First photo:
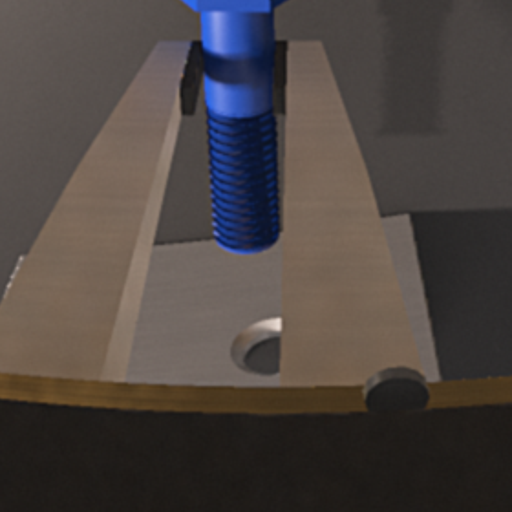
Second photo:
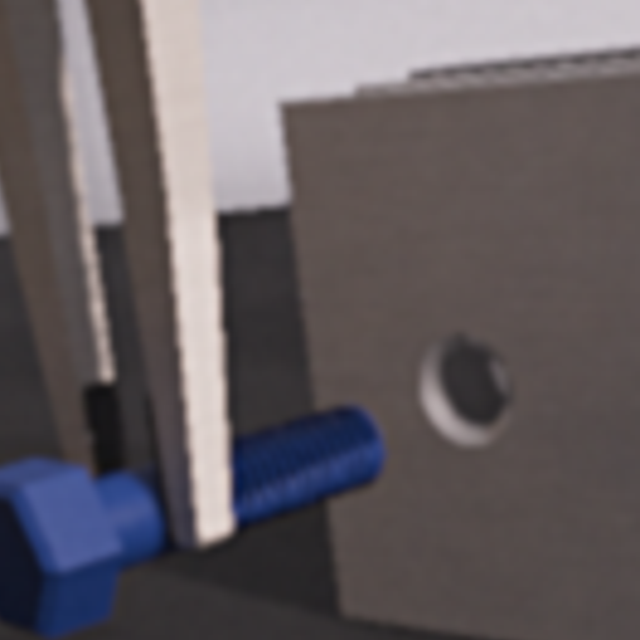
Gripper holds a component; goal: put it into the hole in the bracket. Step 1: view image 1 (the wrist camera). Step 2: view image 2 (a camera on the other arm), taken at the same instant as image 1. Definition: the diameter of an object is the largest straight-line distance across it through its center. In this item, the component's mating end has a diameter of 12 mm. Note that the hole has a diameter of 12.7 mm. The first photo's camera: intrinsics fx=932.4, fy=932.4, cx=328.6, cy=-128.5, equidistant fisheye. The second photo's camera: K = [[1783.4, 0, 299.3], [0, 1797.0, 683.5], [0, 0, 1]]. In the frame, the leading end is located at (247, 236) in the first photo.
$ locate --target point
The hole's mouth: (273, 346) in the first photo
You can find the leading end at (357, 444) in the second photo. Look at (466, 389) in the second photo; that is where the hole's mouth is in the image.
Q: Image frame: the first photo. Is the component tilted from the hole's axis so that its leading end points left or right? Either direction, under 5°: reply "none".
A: left

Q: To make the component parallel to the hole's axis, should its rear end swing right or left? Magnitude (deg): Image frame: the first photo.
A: left, 8°

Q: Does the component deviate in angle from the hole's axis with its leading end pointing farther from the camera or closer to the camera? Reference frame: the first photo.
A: farther

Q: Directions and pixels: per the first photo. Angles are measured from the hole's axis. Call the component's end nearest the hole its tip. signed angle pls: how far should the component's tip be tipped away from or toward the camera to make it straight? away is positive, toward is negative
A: -2°

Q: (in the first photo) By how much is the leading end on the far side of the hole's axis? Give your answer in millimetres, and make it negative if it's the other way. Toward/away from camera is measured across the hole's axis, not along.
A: 1.4

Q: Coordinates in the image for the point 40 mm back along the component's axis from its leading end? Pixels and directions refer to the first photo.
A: (238, 33)

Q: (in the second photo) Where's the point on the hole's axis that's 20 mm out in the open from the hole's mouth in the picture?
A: (382, 424)

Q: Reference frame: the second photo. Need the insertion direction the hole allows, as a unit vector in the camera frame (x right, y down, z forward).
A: [0.65, -0.35, 0.68]

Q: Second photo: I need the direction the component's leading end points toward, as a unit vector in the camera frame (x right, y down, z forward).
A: [0.75, -0.31, 0.58]

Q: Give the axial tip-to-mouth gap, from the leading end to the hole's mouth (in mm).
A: 25.9 mm

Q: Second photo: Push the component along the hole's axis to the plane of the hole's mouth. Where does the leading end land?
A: (466, 398)

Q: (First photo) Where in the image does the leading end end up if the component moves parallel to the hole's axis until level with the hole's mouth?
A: (273, 341)

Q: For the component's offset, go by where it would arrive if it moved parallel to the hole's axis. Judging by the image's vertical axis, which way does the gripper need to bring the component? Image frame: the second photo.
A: Up

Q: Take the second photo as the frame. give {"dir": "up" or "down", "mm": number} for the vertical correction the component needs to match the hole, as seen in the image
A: {"dir": "up", "mm": 1.3}

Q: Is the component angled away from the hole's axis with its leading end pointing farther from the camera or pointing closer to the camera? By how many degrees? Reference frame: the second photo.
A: closer, 8°

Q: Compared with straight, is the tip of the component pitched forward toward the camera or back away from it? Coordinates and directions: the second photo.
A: The tip is pitched forward toward the camera.
